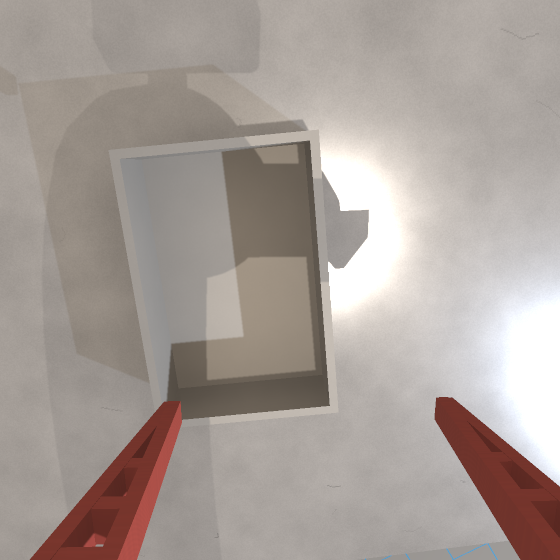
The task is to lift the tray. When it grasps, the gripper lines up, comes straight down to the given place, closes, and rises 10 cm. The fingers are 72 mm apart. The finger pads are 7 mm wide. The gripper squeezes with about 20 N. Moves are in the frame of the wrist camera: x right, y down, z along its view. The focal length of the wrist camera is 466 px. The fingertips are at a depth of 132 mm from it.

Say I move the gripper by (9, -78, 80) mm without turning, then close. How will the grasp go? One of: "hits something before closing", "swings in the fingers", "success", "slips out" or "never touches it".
success
